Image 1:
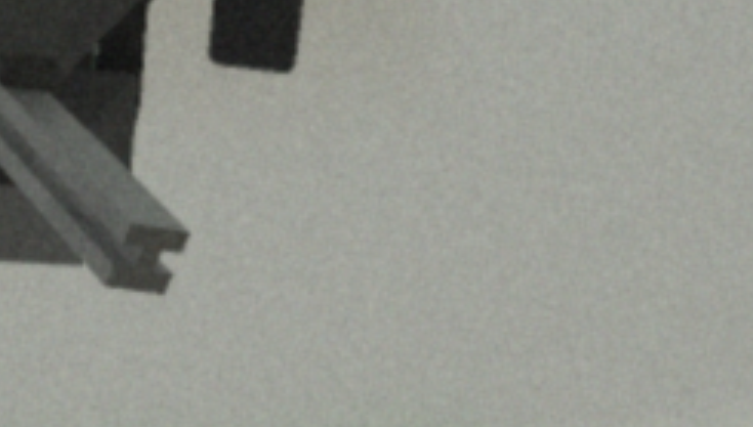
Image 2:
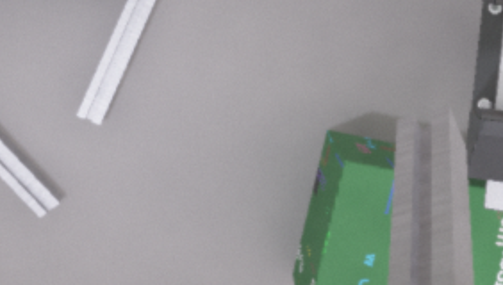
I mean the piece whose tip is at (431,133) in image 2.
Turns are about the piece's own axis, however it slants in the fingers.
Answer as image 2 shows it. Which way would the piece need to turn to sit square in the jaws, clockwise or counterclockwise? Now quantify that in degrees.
Clockwise, 19 degrees
